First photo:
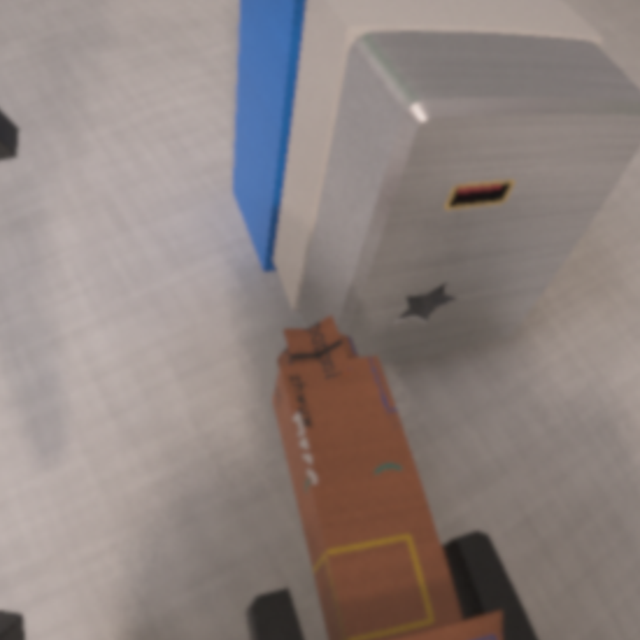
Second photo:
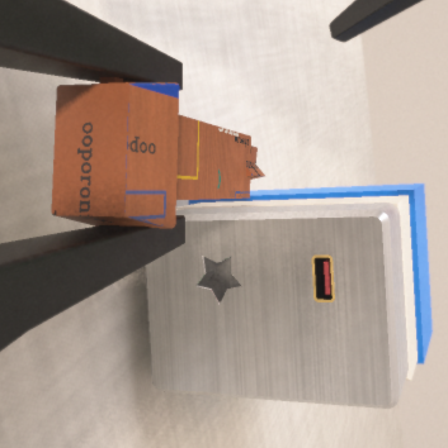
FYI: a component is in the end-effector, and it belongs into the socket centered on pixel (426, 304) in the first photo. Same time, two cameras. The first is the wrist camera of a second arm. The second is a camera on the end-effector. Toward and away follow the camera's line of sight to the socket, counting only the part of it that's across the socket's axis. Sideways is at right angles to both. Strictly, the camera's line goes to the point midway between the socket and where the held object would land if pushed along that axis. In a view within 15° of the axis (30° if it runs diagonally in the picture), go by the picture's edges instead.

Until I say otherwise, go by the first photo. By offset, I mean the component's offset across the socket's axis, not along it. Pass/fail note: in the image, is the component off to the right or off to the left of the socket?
Off to the left
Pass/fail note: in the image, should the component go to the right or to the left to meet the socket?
To the right
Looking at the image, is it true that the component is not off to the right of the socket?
Yes
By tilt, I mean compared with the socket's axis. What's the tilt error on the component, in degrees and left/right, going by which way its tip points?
2° right
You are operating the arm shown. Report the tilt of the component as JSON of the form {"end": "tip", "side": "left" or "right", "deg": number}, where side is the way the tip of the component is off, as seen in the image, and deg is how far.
{"end": "tip", "side": "right", "deg": 2}
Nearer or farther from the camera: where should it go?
farther
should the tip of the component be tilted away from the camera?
no
